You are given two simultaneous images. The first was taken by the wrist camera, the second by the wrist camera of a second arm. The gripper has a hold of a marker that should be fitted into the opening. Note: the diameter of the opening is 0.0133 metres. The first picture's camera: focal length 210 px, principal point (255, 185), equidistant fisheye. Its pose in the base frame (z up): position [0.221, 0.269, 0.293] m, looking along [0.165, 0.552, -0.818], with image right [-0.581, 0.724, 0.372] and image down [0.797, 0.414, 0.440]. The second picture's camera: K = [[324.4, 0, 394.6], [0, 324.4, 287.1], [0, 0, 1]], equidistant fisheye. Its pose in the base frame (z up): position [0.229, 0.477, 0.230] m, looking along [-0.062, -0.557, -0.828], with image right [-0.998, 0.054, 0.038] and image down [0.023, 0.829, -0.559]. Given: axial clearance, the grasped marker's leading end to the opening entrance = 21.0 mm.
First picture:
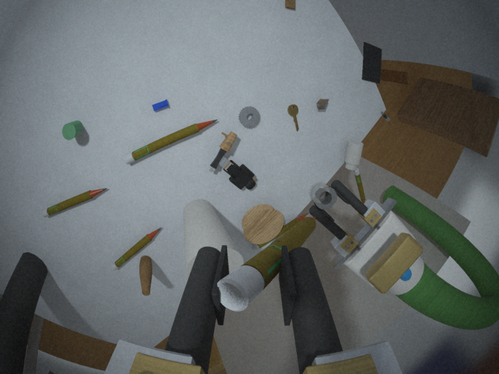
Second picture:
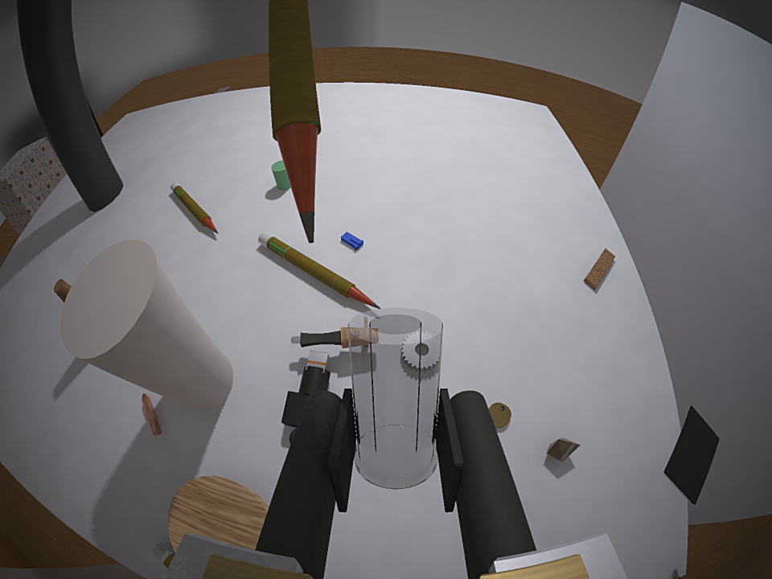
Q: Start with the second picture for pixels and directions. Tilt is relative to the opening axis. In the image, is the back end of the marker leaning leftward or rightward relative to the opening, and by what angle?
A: Leftward, 8°

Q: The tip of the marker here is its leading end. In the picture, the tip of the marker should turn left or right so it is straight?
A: left

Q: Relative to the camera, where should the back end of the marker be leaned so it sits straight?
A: Toward the camera

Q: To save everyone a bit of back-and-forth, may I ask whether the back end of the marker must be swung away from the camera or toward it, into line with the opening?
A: Toward
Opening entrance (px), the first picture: (325, 198)
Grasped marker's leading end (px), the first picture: (315, 217)
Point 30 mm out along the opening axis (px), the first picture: (330, 202)
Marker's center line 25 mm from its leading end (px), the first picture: (309, 223)
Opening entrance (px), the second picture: (395, 323)
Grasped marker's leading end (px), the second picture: (311, 242)
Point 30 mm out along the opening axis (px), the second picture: (394, 202)
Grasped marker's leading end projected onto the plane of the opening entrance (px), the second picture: (317, 324)
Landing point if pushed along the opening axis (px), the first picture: (313, 213)

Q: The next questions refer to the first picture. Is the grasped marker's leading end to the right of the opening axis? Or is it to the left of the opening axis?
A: Left

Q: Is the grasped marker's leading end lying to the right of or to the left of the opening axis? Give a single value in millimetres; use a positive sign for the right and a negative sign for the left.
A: -12.5

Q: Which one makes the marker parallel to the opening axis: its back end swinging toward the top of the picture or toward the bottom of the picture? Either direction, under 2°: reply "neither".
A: neither
